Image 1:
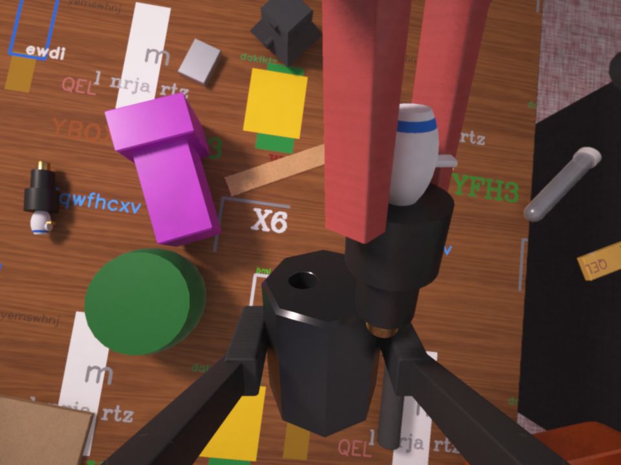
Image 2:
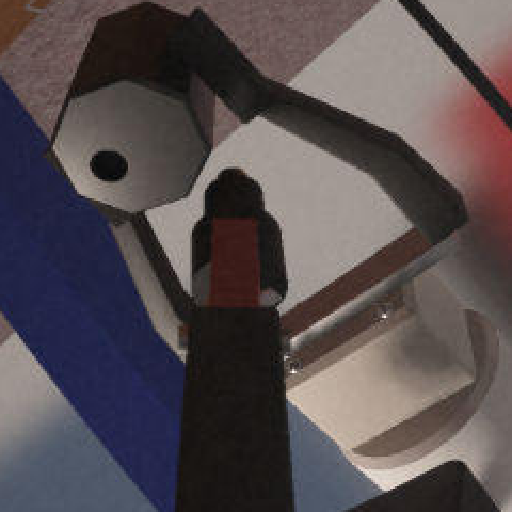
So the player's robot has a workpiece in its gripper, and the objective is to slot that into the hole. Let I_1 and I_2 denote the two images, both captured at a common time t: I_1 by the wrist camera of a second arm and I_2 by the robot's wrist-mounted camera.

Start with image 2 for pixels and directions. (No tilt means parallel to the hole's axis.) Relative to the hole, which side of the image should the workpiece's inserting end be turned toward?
Right
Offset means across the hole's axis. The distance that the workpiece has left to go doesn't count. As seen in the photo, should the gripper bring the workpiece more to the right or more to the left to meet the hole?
It should bring it more to the left.
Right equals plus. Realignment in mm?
-31 mm
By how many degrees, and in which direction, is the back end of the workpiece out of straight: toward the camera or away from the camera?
4.2°, away from the camera
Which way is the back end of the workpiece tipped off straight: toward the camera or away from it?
The back end is tipped away from the camera.
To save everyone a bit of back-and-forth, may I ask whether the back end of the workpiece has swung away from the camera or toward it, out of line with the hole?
Away
